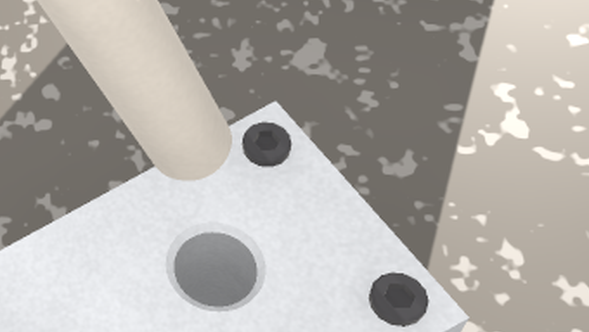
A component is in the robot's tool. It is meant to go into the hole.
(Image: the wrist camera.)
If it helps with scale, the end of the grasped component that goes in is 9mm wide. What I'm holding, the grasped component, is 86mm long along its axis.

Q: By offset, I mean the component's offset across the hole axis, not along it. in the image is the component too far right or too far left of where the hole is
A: too far left
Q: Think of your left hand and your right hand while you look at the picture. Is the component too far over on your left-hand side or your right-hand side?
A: It's too far over on the left-hand side.
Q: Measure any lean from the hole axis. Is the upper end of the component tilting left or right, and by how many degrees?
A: Left, 15 degrees
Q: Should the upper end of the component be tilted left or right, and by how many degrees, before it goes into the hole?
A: Right, 15 degrees
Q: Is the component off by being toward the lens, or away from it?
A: Away from the lens, 2.2 mm.
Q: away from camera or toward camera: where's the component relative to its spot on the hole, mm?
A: away from camera, 2.2 mm
